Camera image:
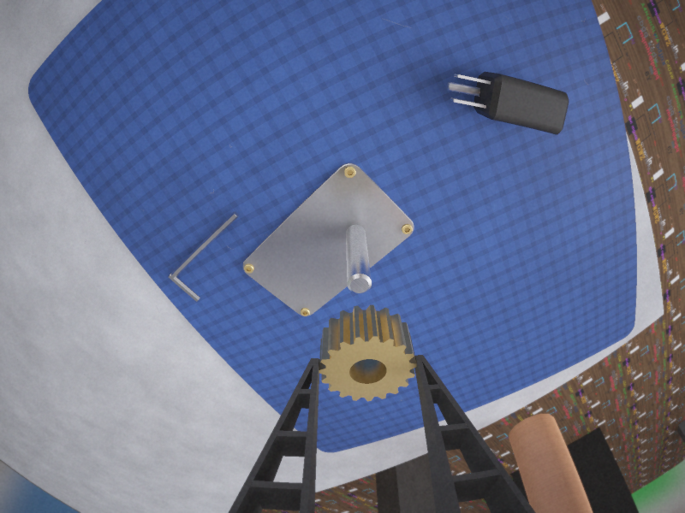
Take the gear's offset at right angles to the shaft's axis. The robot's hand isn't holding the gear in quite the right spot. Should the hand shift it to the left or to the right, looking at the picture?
It should shift it to the left.
